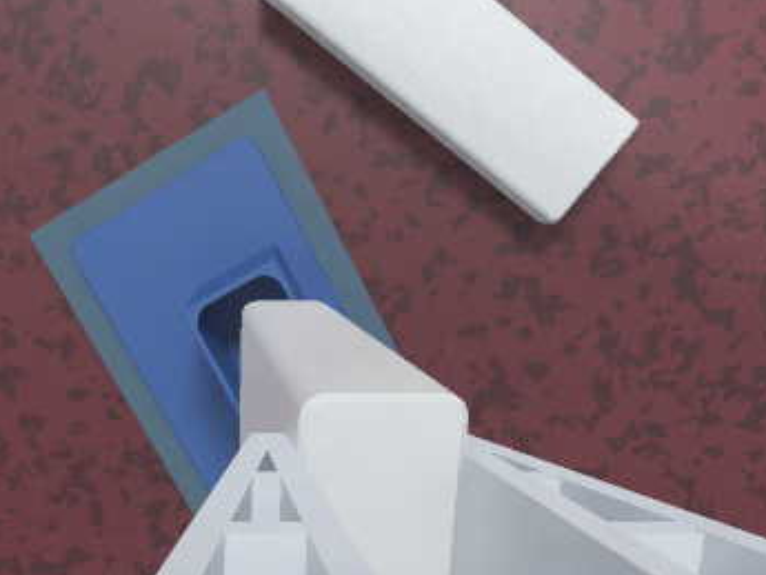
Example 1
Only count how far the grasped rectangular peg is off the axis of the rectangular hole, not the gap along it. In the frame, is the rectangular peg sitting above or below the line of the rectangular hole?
Above
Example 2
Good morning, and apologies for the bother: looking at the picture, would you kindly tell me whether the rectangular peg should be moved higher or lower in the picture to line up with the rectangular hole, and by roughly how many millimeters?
Lower, by 1.7 mm
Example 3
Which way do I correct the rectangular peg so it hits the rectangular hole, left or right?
left
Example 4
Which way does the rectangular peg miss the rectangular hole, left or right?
right
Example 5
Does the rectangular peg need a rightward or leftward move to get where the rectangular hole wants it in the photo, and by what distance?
Leftward, 3.6 mm
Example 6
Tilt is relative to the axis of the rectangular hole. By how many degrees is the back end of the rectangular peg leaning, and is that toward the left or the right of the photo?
5°, toward the right.
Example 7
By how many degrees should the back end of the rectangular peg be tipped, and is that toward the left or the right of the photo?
5°, toward the left.
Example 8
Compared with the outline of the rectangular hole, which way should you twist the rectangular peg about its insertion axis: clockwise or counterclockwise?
Twist it counterclockwise.
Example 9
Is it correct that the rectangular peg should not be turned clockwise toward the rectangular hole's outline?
Yes
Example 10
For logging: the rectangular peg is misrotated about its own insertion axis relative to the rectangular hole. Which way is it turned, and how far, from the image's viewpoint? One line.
clockwise 30 degrees
